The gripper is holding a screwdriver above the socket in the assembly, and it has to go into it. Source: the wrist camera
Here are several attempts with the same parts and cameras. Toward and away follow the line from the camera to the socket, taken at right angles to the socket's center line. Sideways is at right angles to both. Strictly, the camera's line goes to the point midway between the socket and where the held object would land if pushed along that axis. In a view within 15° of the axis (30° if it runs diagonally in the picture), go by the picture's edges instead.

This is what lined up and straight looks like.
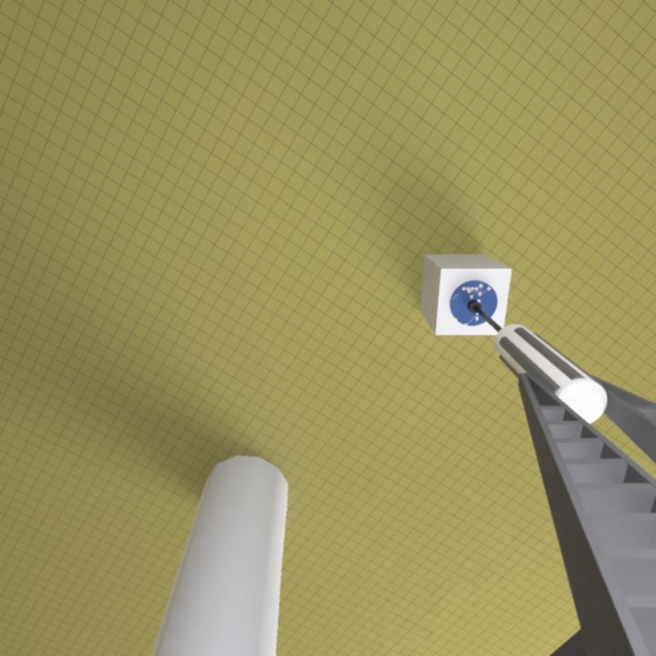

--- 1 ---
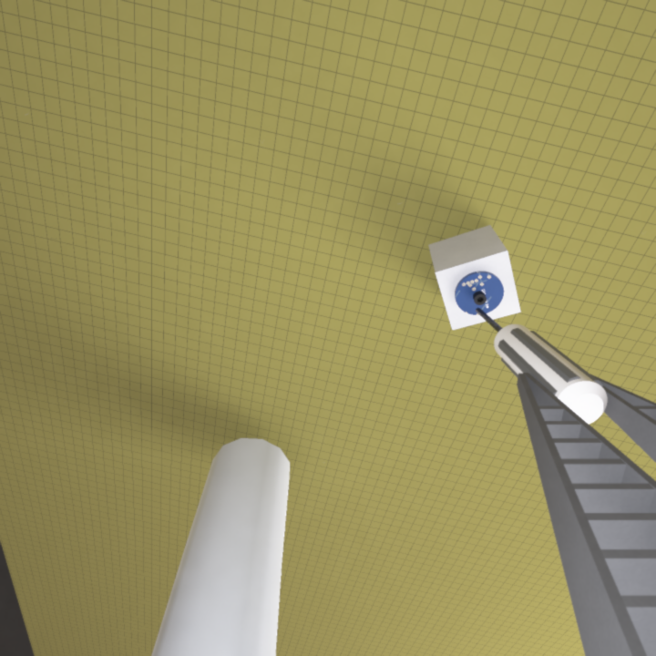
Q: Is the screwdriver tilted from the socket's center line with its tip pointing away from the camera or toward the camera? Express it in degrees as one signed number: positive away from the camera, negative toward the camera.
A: 7
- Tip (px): x=477, y=309

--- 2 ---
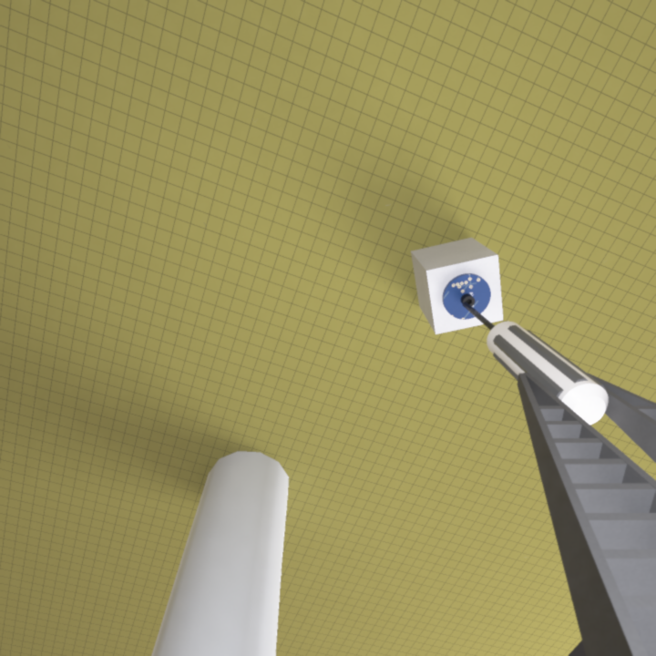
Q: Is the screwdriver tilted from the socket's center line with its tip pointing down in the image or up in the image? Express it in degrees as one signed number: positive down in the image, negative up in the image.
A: 2
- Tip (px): x=464, y=304

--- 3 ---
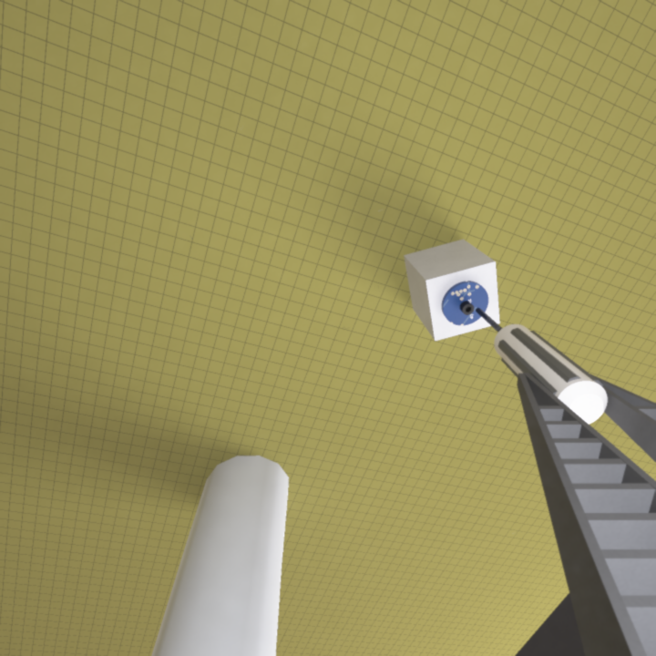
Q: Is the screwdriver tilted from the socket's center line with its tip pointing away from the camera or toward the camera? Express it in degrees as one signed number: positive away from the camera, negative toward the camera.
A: 10
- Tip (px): x=477, y=309

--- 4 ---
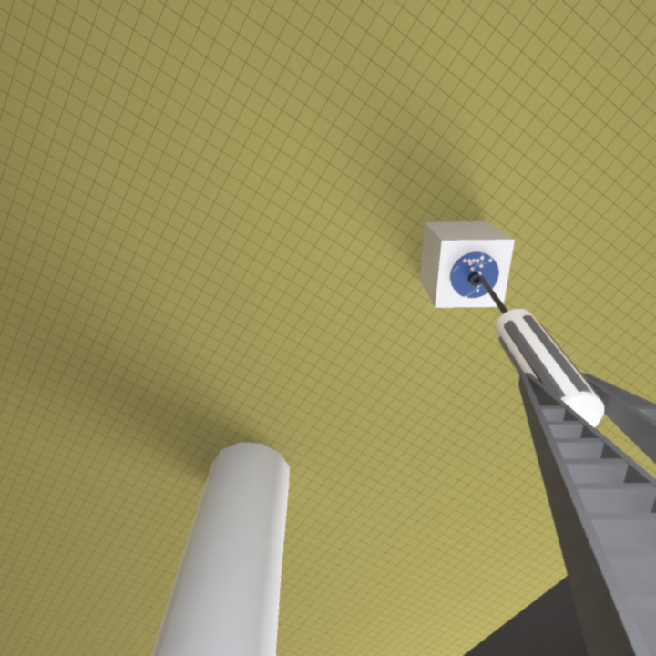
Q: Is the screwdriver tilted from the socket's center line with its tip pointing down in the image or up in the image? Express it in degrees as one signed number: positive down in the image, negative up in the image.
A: -6
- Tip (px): x=480, y=277

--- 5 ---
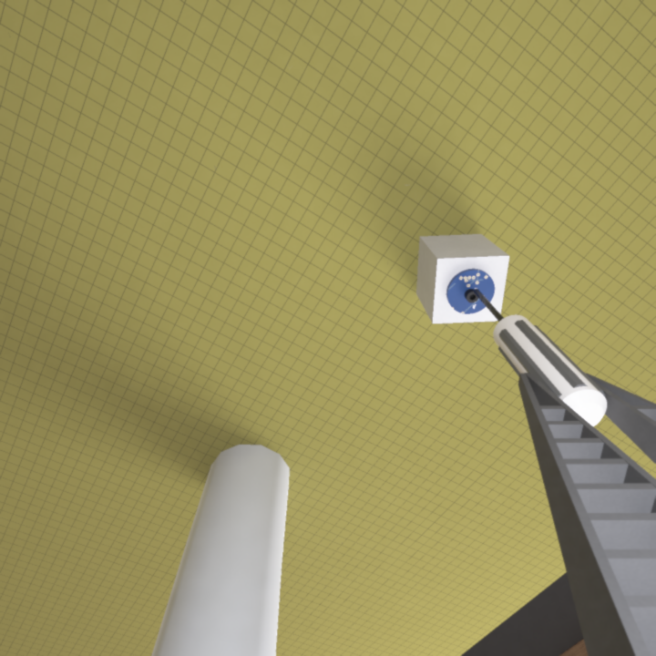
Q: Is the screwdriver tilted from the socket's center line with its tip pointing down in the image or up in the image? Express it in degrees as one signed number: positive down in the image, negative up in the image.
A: 0
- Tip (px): x=476, y=290

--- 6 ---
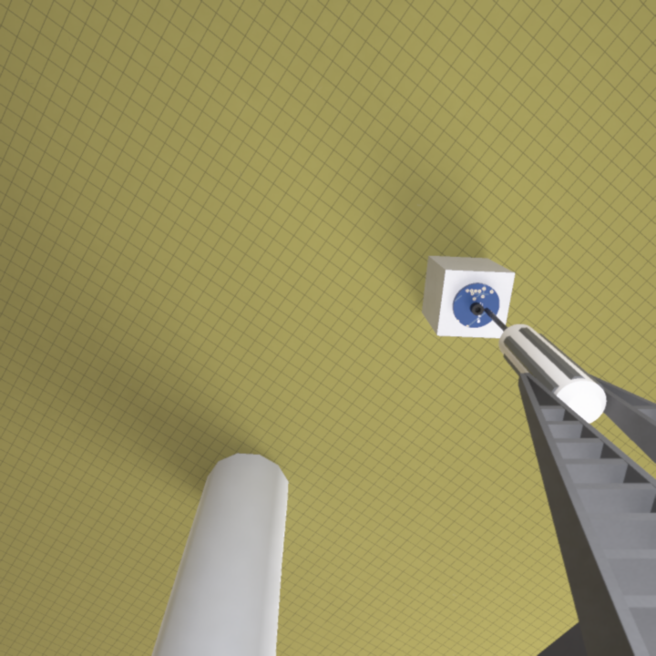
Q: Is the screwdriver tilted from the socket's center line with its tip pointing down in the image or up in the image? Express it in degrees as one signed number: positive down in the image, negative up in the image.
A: 0
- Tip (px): x=486, y=309

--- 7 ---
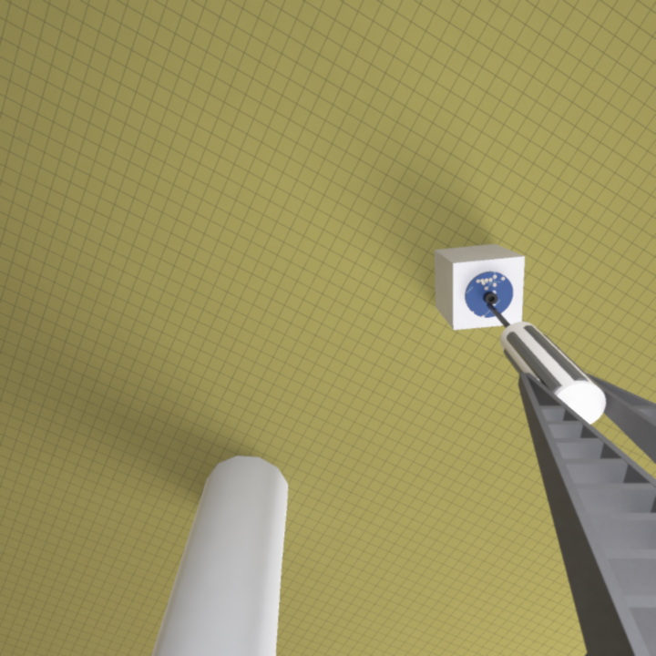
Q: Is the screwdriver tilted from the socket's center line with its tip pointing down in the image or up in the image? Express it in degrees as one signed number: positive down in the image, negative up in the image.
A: -2
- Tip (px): x=488, y=304
